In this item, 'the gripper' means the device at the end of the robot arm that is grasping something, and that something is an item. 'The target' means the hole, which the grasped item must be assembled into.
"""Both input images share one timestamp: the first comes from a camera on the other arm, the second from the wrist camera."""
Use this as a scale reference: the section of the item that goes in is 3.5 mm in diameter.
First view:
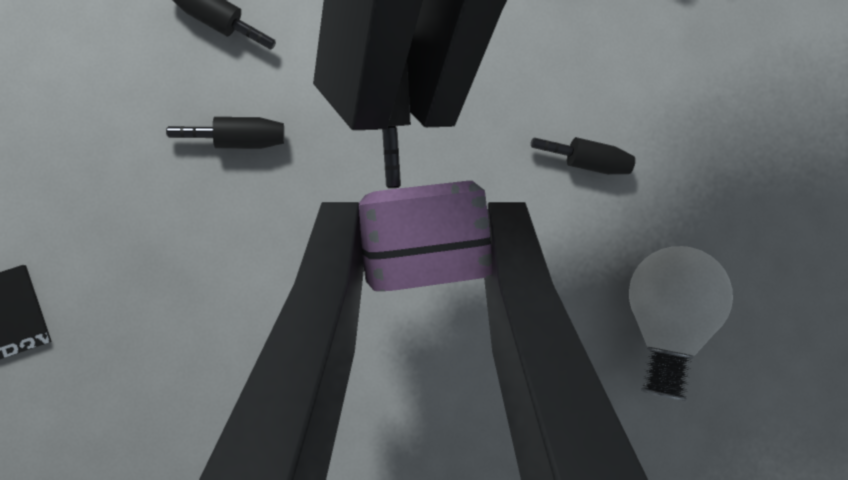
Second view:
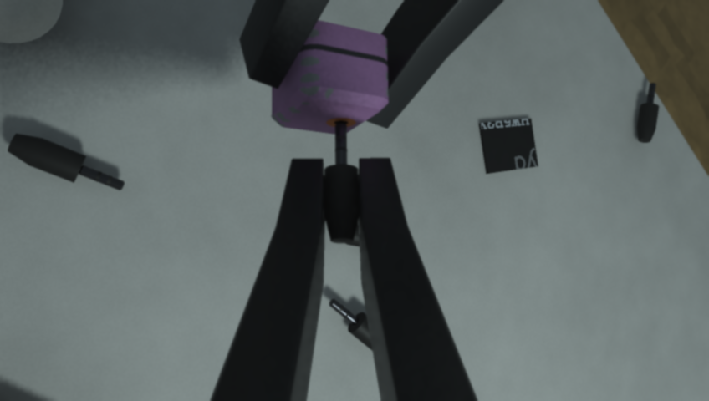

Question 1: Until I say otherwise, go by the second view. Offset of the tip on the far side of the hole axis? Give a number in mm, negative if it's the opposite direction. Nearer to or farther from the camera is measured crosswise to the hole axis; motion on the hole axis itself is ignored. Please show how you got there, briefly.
The second view: tip at (340, 124), hole at (341, 122)
The first view: tip at (393, 188), hole at (393, 190)
Let g be the gap along the axis, d the offset away from the second view's camera, and s the offset to the right in the second view
s ≈ -0.1 mm
In the second view it looks 0.5 mm out along the axis: 0.95 g + 0.32 d = 0.5
In the first view it looks 0.2 mm across the axis (right is positive): -0.53 d - 0.85 s = 0.2
Solving: g = 0.6 mm, d = -0.2 mm
=> -0.2
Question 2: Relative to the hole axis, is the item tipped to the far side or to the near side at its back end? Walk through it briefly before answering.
If it were straight, the item would be seen about 71° from end-on
It's seen about 65° from end-on
Its back end leans 71 - 65 = 6° to the near side, so its tip points to the far side
=> Near side
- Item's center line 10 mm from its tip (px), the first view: (390, 143)
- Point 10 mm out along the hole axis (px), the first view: (387, 147)
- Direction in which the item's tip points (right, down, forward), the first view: [0.06, 0.99, 0.14]
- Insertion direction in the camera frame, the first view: [0.12, 0.99, 0.05]
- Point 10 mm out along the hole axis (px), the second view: (341, 155)
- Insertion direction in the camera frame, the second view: [-0.01, -0.98, 0.19]
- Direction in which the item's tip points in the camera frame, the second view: [-0.02, -0.96, 0.29]
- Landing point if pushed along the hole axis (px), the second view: (340, 122)
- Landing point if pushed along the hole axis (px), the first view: (393, 190)
